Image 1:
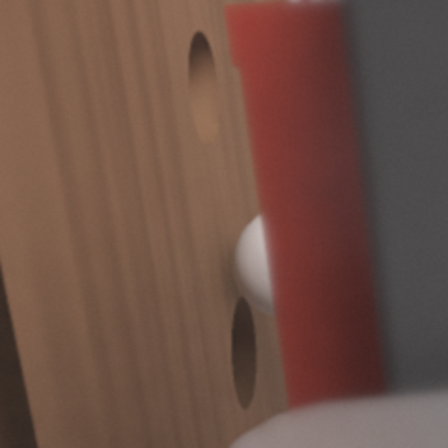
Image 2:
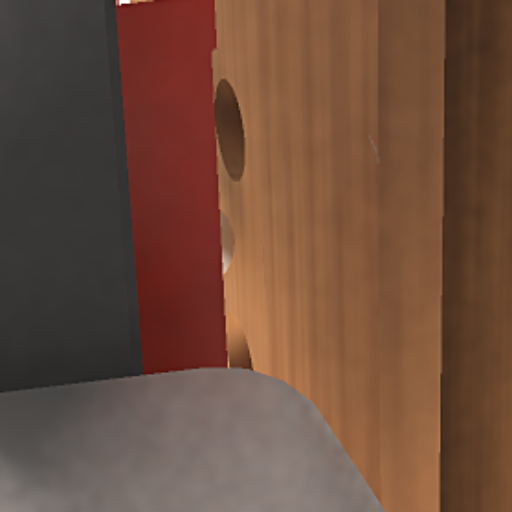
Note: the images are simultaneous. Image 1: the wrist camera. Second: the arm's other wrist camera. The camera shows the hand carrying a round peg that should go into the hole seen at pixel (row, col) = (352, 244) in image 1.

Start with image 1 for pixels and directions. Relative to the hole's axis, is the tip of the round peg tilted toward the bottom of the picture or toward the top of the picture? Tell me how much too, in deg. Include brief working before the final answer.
Tip at x=234, y=266
10 mm back along its center line: x=329, y=257
If it were straight, that would be at x=329, y=257
The difference has a component of 0.2 px toward the bottom of the picture
At about 9.6 px/mm, that's 0.2 / 9.6 = 0.0 mm
Its back end leans asin(0.0 / 10) = 0° that way
Answer: 0°

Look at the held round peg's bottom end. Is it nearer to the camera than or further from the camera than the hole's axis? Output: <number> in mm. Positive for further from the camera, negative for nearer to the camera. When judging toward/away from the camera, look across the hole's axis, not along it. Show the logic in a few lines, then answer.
Image 1: tip at x=234, y=266, hole at x=244, y=352
Image 2: tip at x=231, y=237, hole at x=229, y=130
Let g be the gap along the axis, d the offset away from image 1's camera, and s the offset downward in image 1
s ≈ -9.1 mm
In image 1 it looks -0.8 mm out along the axis: 0.97 g + 0.22 d + 0.01 s = -0.8
In image 2 it looks 12.4 mm across the axis (down is positive): -0.71 d - 0.7 s = 12.4
Solving: g = 1.2 mm, d = -8.5 mm
Answer: -8.5

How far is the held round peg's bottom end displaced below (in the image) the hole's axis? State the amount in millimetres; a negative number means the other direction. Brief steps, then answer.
Tip at x=234, y=266, hole at x=244, y=352
Gap along the axis ≈ 1.2 mm
Pushed straight in, it lands at x=222, y=267
Its miss has a component of 86.6 px toward the top of the picture
Scale that way ≈ 9.48 px/mm
Offset = 86.6 / 9.48 = 9.1 mm
Answer: -9.1

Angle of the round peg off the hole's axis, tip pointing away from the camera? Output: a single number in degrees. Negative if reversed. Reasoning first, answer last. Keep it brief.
If it were straight, the round peg would be seen about 77° from end-on
It's seen about 79° from end-on
Its back end leans 79 - 77 = 2° further from the camera, so its tip points nearer to the camera
Answer: -2
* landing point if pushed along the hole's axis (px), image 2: x=242, y=236
